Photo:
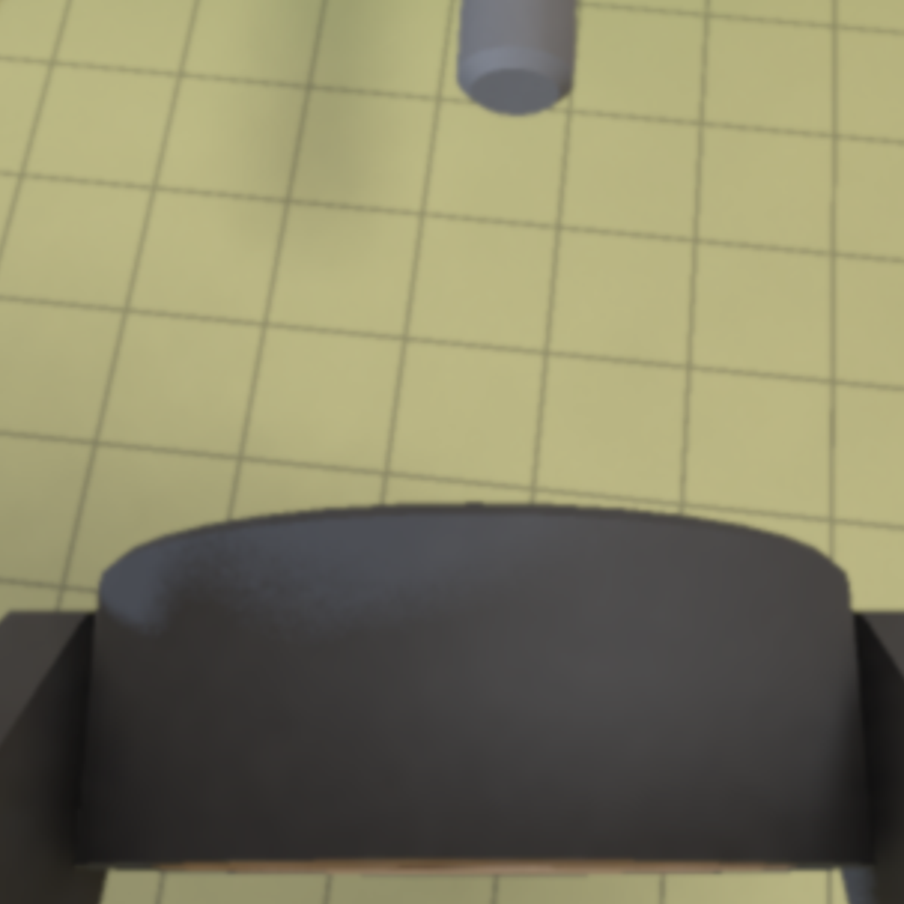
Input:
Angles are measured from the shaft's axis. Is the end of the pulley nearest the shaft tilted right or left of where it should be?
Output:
left
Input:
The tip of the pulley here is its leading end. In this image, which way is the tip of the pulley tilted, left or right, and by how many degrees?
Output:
Left, 3 degrees
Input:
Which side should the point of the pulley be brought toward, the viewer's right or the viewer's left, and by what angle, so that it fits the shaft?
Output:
The viewer's right, 3°
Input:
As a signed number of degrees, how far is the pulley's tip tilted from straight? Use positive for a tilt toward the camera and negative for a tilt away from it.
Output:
+5°
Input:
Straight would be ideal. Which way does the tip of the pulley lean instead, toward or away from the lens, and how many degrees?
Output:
Toward the lens, 5°
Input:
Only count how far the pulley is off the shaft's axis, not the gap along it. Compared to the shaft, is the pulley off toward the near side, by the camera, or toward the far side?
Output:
Toward the near side, 1.4 mm.
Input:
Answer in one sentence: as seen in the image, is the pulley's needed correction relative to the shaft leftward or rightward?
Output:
Its needed correction is rightward.
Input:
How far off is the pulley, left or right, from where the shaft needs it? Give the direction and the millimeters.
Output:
1.1 mm left
